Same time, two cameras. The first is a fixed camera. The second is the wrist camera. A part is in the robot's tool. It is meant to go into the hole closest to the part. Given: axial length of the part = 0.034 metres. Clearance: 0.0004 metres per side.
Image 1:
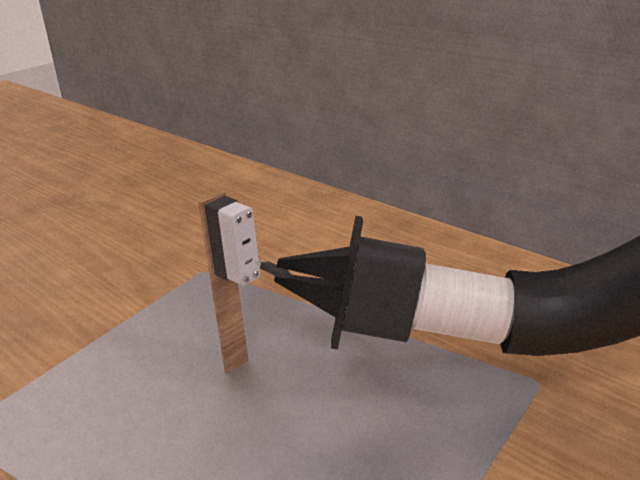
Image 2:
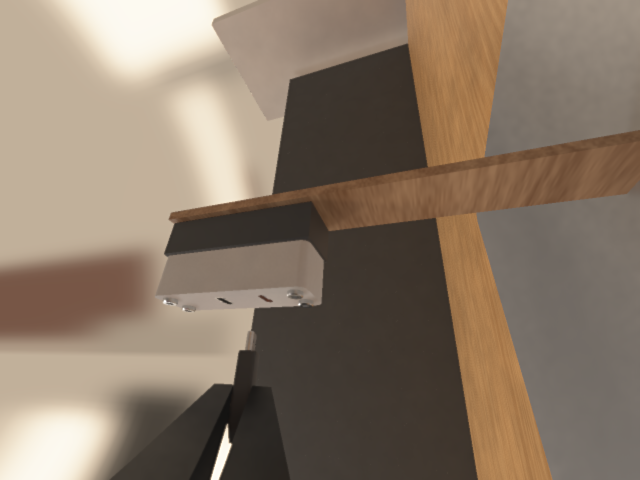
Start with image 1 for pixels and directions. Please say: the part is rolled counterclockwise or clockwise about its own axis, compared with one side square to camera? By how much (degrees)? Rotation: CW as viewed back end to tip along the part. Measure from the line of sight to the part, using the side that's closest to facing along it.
Hard to tell from this view: probably between 2 deg clockwise and 34 deg counterclockwise. I'd look again from closer, or from another side.

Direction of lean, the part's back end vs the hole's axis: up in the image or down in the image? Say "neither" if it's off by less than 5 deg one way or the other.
neither

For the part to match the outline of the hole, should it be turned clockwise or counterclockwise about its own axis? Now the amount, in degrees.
Hard to tell from this view: somewhere between 5 deg counterclockwise and 37 deg counterclockwise. I'd look again from closer, or from another side.
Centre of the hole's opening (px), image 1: [248, 261]
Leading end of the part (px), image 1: [258, 262]
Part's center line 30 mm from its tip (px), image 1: [283, 273]
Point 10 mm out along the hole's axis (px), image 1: [256, 264]
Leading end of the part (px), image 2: [252, 332]
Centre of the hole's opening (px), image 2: [265, 298]
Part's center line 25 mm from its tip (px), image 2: [241, 408]
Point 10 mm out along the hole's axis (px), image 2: [262, 324]
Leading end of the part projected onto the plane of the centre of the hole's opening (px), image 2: [257, 299]
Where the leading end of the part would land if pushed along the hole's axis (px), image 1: [248, 257]
